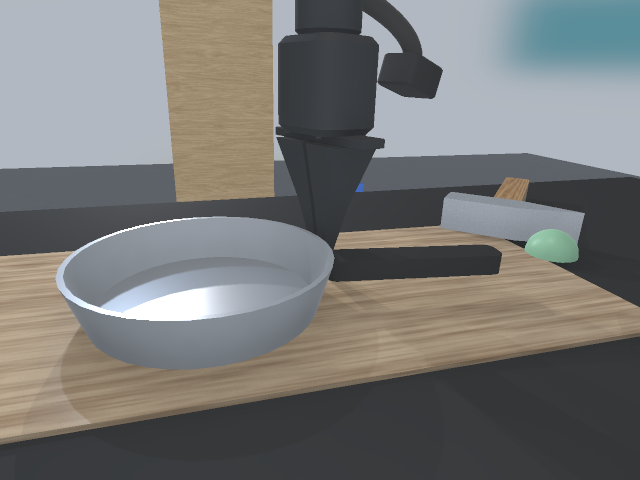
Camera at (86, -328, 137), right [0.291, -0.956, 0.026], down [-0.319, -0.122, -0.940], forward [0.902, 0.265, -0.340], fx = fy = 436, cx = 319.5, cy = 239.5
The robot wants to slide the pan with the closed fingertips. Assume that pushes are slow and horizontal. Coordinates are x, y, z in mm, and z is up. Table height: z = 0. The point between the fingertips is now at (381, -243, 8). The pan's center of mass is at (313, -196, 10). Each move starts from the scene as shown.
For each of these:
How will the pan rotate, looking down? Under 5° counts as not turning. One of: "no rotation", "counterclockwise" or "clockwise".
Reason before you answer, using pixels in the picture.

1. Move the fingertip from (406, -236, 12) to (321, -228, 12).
Center of mass: (221, 286)
Path: (321, 244) to (272, 286)
Looking along the push, its line passes 31 mm left of the center of mass.
Pushing on the left turns it clockwise.
Answer: clockwise

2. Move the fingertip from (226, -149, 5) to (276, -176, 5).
Center of mass: (221, 286)
Path: (52, 354) to (161, 316)
Looking along the push, its line passes 1 mm right of the center of mass.
That leaves almost no lever to turn it.
Answer: no rotation

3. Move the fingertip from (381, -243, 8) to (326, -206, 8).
Center of mass: (221, 286)
Path: (321, 261) to (244, 284)
Looking along the push, its line passes 1 mm left of the center of mass.
That leaves almost no lever to turn it.
Answer: no rotation
